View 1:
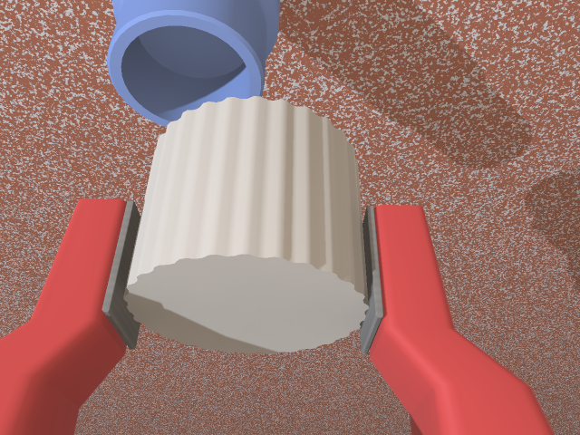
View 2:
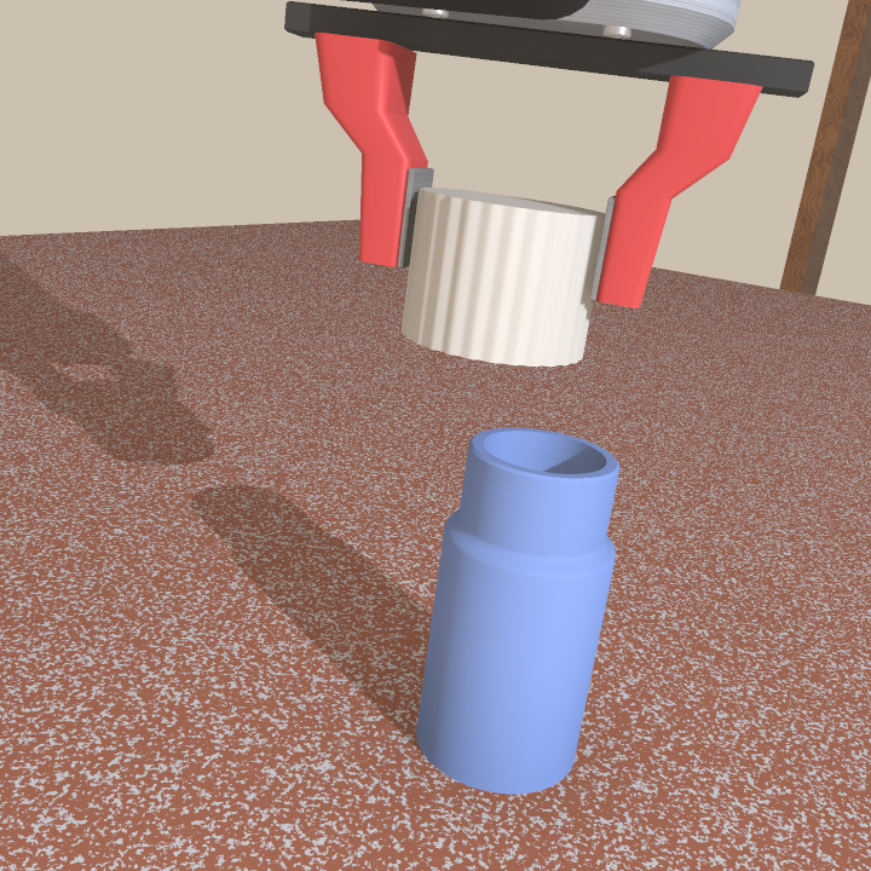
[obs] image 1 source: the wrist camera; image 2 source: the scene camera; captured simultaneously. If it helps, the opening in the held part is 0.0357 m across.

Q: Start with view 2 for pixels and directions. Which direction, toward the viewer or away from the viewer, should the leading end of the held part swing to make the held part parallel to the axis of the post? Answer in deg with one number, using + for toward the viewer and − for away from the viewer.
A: 0
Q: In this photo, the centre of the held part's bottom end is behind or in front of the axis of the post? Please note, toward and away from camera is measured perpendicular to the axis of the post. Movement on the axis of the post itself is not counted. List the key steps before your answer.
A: View 2: leading end at (491, 342), post at (544, 451)
View 1: leading end at (256, 171), post at (186, 80)
Let g be the gap along the axis, d the offset away from view 2's camera, and s the offset to the right in view 2
s ≈ -15.4 mm
In view 2 it looks 22.2 mm out along the axis: 0.95 g + 0.31 d + 0.01 s = 22.2
In view 1 it looks 14.6 mm out along the axis: 0.67 g + 0.68 d + 0.29 s = 14.6
Solving: g = 21.2 mm, d = 7.2 mm
So: behind
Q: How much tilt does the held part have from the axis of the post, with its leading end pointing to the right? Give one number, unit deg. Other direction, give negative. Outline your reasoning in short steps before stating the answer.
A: Leading end at (491, 342)
30 mm back along its center line: (513, 206)
If it were straight, that would be at (511, 206)
The difference has a component of 1.2 px to the right
At about 4.66 px/mm, that's 1.2 / 4.66 = 0.3 mm
Its rear end leans asin(0.3 / 30) = 1° that way, so its leading end points to the left
So: -1
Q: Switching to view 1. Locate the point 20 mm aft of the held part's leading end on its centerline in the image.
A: (251, 257)
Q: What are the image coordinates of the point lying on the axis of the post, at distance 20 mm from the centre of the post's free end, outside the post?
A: (174, 149)
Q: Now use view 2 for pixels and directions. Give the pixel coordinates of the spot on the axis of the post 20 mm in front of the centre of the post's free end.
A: (559, 364)
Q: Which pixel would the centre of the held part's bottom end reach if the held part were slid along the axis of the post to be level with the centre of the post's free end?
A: (478, 431)
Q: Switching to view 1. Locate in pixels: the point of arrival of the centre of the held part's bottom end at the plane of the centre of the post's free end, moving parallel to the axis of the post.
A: (260, 98)
